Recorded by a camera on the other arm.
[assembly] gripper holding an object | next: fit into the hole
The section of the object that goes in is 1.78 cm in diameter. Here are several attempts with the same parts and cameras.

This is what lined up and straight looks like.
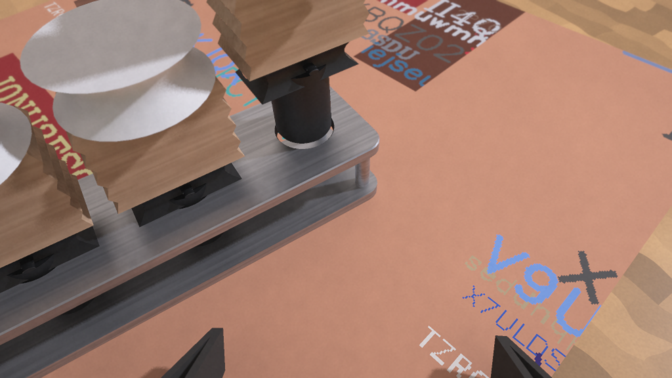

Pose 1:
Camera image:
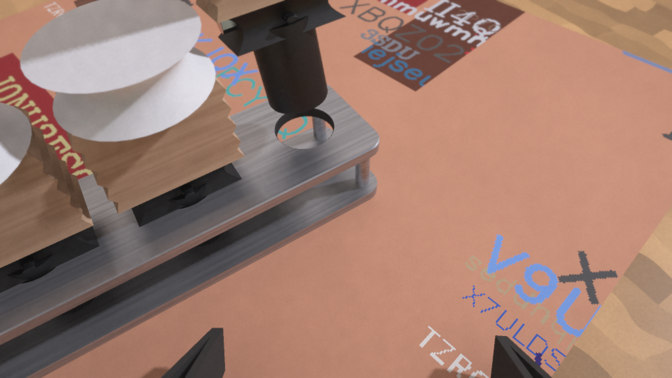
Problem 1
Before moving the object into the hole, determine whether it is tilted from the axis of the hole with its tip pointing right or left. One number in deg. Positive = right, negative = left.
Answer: 6
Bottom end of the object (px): (298,98)
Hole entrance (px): (304,127)

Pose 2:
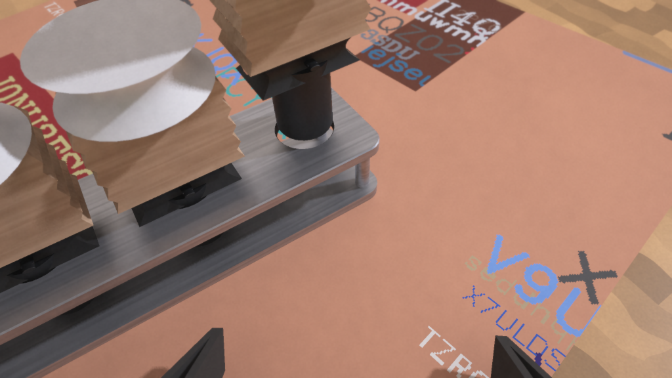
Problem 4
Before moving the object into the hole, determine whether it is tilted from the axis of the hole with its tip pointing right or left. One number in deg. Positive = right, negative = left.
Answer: 0
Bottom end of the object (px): (305,121)
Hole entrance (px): (304,127)
